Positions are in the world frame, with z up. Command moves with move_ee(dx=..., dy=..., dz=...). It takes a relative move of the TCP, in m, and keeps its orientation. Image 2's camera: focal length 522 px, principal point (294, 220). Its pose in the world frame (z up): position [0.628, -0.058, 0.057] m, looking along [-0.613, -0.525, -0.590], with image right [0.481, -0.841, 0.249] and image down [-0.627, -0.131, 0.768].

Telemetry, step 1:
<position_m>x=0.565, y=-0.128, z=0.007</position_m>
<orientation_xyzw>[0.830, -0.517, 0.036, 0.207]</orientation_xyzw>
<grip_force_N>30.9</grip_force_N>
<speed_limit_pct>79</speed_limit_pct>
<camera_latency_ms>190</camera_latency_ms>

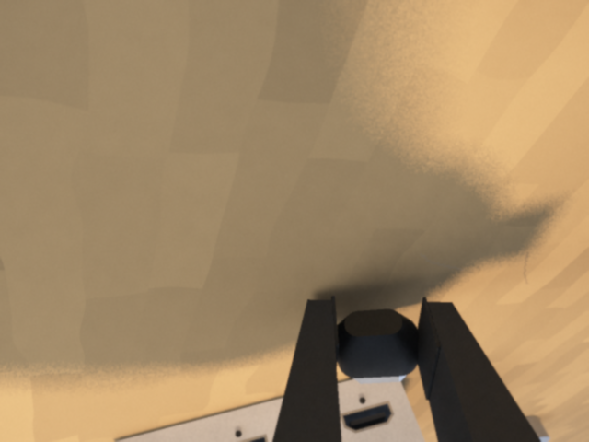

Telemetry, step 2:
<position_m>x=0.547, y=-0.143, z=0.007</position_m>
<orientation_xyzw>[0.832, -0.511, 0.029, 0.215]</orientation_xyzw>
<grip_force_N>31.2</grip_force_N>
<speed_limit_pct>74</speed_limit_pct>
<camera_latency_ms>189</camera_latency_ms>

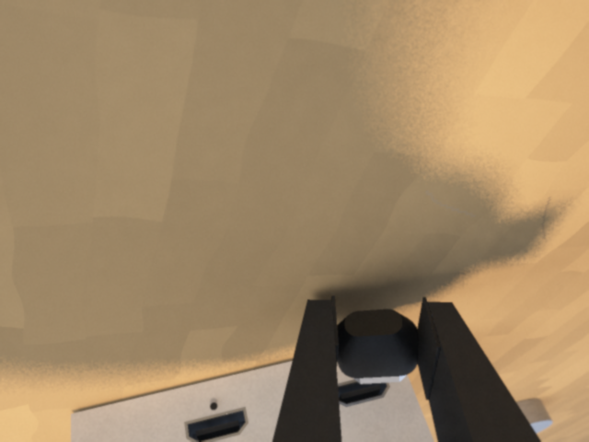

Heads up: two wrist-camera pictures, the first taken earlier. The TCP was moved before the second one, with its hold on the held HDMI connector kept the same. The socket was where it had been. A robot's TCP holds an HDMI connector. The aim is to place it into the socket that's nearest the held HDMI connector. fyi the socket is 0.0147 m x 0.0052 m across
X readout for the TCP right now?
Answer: 0.547
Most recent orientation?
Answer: [0.832, -0.511, 0.029, 0.215]
